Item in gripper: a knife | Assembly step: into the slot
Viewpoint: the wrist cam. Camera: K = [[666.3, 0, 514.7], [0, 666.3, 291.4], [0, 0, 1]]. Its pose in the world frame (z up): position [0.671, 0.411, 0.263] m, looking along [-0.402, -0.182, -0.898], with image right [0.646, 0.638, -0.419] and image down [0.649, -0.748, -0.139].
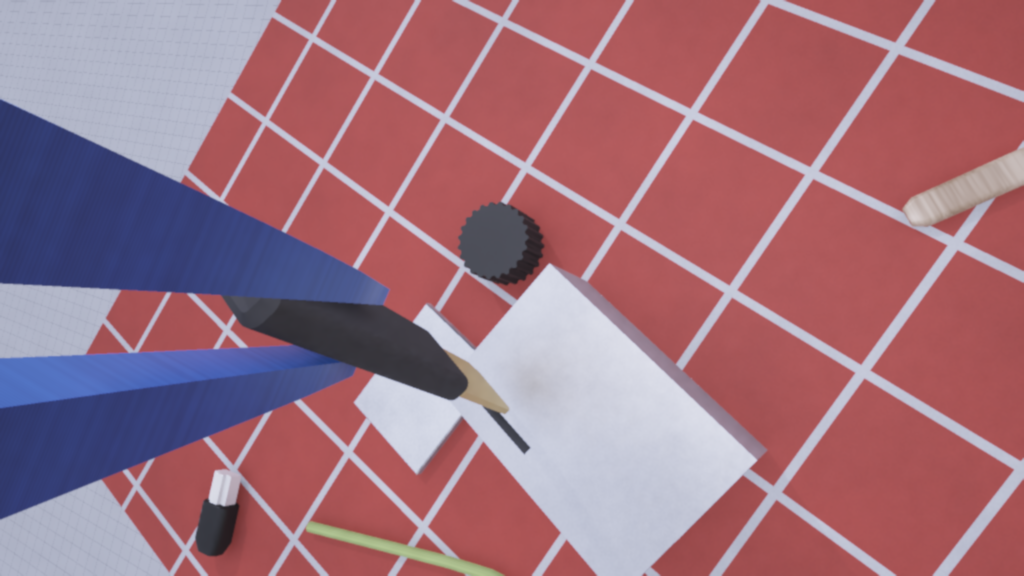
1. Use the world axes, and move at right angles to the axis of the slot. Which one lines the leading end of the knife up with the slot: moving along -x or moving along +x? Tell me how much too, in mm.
+x, 9 mm

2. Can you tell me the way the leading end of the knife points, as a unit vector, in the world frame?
[-0.01, -0.20, -0.98]

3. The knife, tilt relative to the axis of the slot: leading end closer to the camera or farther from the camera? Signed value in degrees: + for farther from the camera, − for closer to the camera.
+9

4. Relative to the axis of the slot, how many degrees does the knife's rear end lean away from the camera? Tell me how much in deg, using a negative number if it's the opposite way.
-9

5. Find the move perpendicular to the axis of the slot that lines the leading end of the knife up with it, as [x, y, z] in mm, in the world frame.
[8.9, -8.9, 0.0]

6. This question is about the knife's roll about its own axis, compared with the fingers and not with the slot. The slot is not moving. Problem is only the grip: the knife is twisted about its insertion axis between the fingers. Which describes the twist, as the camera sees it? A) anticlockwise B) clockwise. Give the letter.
B

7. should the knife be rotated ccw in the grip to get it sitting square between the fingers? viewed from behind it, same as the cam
yes

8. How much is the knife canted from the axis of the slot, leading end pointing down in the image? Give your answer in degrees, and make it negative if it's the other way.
+7

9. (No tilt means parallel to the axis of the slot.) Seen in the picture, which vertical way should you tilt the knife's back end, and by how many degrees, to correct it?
Down, 7°

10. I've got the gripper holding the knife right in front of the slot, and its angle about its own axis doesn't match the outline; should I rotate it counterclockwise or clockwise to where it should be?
Rotate it 2° counterclockwise.

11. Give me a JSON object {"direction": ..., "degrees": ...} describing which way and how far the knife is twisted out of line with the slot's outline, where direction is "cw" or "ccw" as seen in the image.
{"direction": "cw", "degrees": 2}

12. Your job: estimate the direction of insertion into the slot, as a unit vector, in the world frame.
[0.00, 0.00, -1.00]

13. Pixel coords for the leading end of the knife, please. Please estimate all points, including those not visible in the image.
(493, 391)

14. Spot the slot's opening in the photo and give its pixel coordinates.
(506, 426)

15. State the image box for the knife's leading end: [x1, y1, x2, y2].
[478, 373, 509, 409]

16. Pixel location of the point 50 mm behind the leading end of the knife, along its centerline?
(440, 366)

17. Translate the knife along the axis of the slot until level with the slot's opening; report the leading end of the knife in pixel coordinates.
(506, 391)
